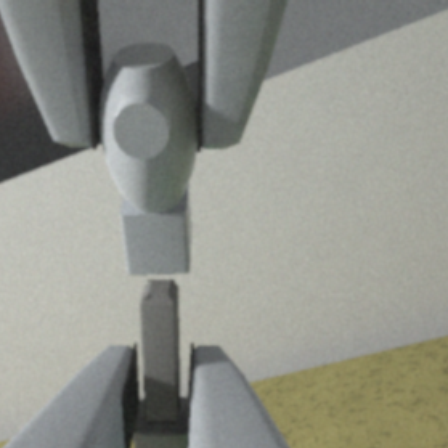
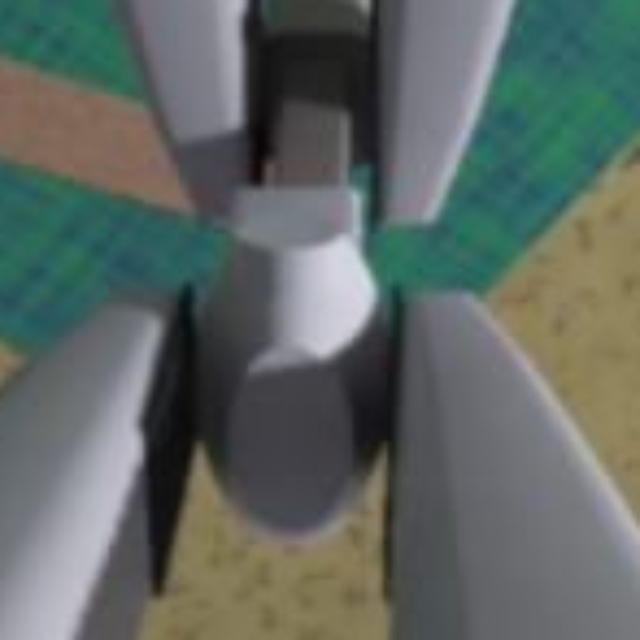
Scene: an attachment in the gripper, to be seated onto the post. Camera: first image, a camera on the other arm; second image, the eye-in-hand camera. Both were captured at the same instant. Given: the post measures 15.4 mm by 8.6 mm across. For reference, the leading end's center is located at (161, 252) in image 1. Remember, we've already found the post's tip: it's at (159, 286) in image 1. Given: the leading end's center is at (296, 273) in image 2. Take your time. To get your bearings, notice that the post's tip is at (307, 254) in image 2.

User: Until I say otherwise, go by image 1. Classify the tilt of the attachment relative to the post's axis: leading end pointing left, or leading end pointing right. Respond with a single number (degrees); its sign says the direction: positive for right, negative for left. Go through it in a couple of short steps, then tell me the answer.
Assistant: Leading end at (161, 252)
30 mm back along its center line: (149, 119)
If it were straight, that would be at (156, 112)
The difference has a component of 7.5 px left
At about 4.86 px/mm, that's 7.5 / 4.86 = 1.5 mm
Its tail end leans asin(1.5 / 30) = 3° that way, so its leading end points right
=> 3
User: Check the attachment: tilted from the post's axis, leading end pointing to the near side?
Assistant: no
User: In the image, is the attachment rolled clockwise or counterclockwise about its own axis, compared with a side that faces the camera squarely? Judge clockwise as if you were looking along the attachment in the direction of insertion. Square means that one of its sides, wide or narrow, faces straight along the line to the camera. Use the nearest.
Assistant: clockwise
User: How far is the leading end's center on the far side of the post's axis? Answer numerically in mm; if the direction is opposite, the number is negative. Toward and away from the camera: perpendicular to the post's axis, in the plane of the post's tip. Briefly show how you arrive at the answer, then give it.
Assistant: Image 1: leading end at (161, 252), post at (159, 286)
Image 2: leading end at (296, 273), post at (307, 254)
Let g be the gap along the axis, d the offset away from image 1's camera, and s the offset to the right in image 1
s ≈ 0.6 mm
In image 1 it looks 7.7 mm out along the axis: 0.95 g + 0.3 d = 7.7
In image 2 it looks 2.3 mm out along the axis: 0.57 g + 0.81 d + 0.12 s = 2.3
Solving: g = 9.3 mm, d = -3.8 mm
=> -3.8
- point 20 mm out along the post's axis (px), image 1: (156, 201)
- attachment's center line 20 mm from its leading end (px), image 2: (293, 345)
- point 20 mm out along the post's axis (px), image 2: (301, 358)
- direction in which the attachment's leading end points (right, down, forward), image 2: [-0.02, -0.45, 0.89]
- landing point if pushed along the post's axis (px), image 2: (299, 227)
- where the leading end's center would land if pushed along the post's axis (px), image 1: (162, 291)
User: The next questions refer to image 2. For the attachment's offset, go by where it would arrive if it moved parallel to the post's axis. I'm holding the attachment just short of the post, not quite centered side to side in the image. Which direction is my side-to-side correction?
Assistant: Rightward.
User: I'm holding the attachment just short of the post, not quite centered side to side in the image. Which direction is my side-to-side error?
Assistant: Leftward.
